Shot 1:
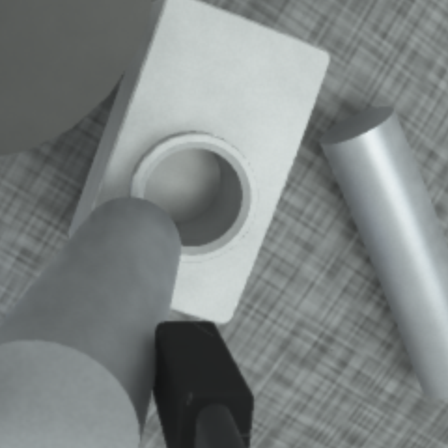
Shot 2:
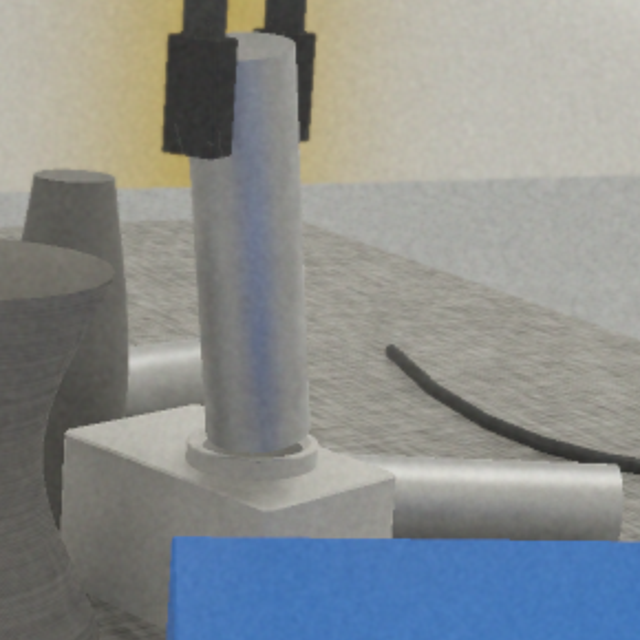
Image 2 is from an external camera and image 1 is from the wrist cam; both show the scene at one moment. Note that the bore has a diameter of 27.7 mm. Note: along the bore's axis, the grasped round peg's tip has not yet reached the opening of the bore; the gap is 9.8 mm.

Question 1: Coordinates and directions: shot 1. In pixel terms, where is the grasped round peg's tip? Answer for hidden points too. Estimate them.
[129, 248]
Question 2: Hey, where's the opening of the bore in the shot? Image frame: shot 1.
[194, 199]
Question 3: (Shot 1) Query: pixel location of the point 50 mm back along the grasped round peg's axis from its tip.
[100, 308]
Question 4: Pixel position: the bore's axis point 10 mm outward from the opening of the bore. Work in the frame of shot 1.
[201, 206]
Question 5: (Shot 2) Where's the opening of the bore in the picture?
[253, 440]
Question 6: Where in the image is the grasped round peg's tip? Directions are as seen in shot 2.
[258, 429]
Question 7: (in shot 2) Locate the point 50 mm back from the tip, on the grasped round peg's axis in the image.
[249, 252]
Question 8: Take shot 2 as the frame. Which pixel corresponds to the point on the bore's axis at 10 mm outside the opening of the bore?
[255, 405]
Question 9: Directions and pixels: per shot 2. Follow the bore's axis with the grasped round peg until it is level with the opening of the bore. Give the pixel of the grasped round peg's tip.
[256, 464]
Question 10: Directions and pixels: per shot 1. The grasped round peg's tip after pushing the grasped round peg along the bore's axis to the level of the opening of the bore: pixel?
[126, 238]
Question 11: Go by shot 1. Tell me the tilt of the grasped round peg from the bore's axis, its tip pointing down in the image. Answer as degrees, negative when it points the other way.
0.6
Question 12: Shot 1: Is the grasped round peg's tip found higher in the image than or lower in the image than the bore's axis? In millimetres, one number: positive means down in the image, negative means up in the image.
11.0
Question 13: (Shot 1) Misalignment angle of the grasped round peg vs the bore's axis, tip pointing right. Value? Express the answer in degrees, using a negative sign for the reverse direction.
11.5
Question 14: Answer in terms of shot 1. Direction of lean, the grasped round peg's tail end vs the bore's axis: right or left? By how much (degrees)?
left, 11.5 degrees
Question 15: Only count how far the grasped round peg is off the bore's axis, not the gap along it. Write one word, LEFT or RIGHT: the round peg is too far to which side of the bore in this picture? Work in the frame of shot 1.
LEFT
